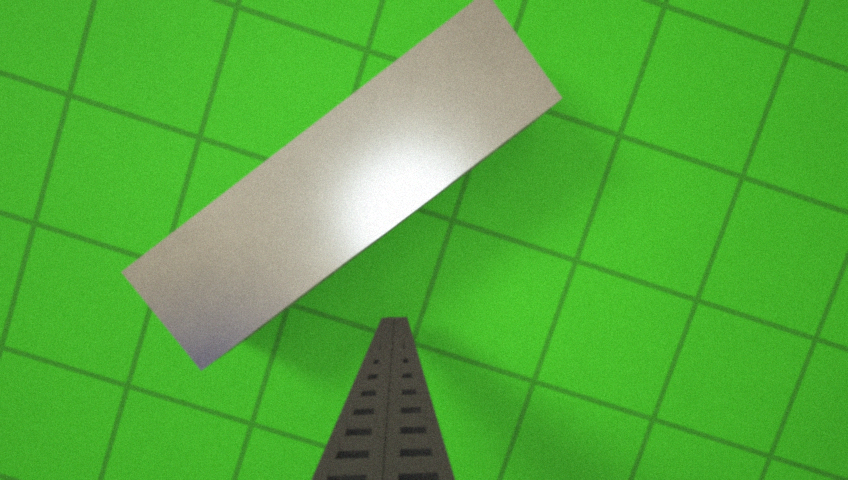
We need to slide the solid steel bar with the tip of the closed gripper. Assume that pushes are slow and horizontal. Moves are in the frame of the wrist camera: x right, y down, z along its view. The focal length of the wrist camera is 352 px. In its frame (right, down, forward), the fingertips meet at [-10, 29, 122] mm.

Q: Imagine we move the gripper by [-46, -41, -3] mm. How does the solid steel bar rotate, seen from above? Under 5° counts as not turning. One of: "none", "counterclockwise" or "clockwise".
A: clockwise

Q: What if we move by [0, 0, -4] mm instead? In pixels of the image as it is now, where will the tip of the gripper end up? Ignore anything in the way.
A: [394, 326]
